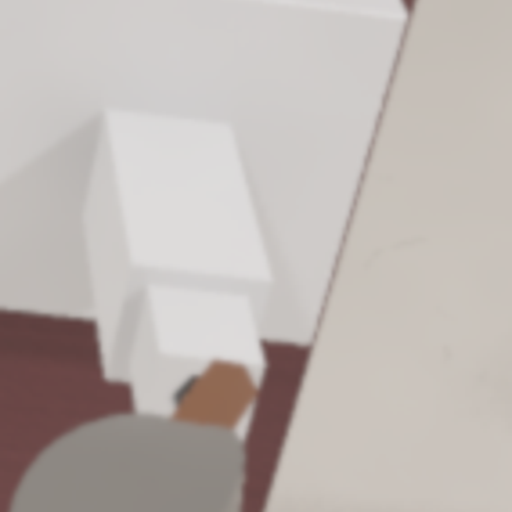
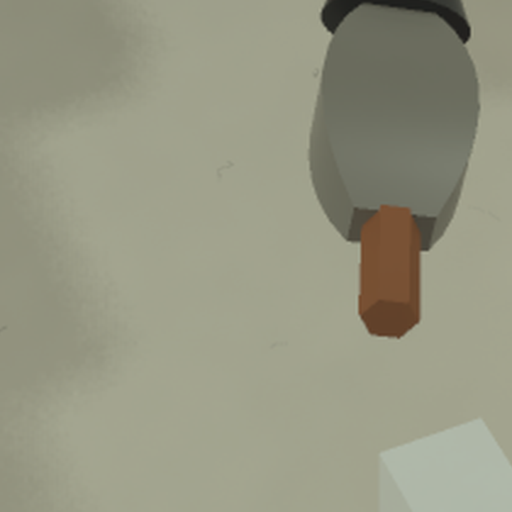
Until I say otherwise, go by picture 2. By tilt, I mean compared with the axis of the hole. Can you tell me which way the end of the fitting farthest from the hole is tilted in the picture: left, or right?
Right

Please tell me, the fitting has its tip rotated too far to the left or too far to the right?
Too far to the left.

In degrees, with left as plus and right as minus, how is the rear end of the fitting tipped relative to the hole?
-23.2°

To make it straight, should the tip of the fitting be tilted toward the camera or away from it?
The tip should be tilted 8.2° away from the camera.

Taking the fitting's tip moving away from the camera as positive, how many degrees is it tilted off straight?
-8.2°

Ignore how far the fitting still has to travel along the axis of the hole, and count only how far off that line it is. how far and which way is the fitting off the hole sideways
3.8 mm right

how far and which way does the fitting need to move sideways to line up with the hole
3.8 mm left

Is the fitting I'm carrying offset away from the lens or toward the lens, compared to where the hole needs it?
It's offset toward the lens.
